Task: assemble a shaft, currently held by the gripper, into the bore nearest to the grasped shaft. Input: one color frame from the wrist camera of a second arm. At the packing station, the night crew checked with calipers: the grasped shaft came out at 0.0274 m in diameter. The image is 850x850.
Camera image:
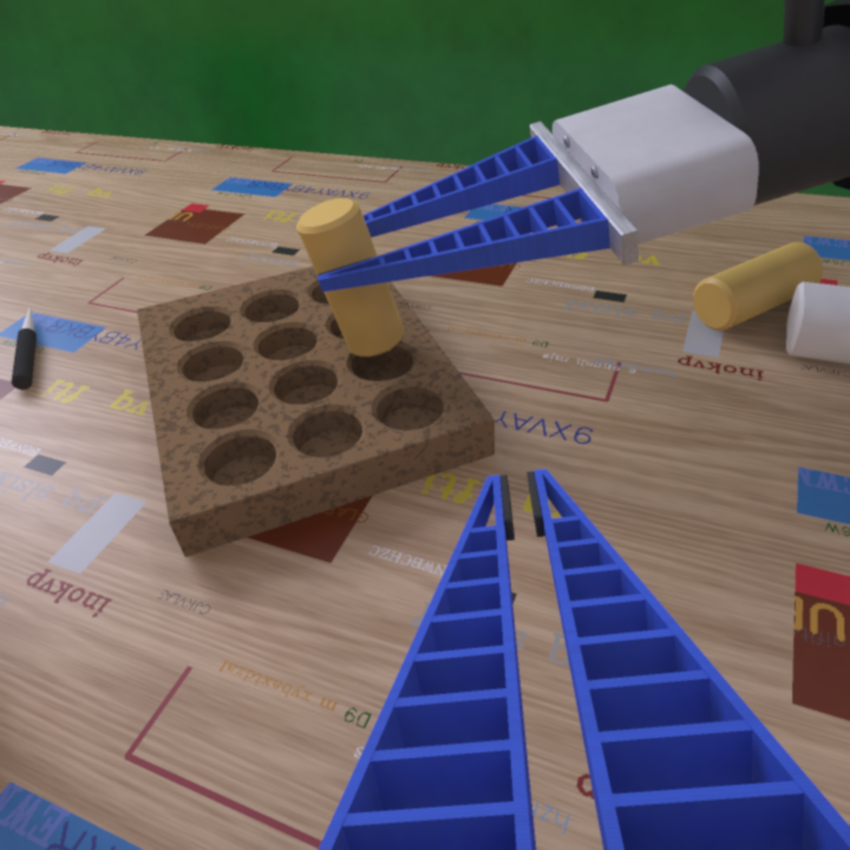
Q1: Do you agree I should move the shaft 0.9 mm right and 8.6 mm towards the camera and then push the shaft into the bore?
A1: No. Swing the shaft's tail end 12° right, pivoting on its bottom. Then make that move, and guide it straight in.

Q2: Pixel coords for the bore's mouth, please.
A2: (381,359)

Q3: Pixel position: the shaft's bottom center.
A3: (377,341)

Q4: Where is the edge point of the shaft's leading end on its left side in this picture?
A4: (353,348)

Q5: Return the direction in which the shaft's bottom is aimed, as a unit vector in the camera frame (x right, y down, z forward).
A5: [0.28, 0.73, 0.63]

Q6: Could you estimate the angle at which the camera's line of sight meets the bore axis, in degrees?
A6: 55°

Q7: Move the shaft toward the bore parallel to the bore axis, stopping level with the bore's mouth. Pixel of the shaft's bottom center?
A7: (378,349)

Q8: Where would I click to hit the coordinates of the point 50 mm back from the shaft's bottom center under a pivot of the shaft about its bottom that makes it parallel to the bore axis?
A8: (363,242)

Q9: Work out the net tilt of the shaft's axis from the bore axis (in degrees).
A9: 12°
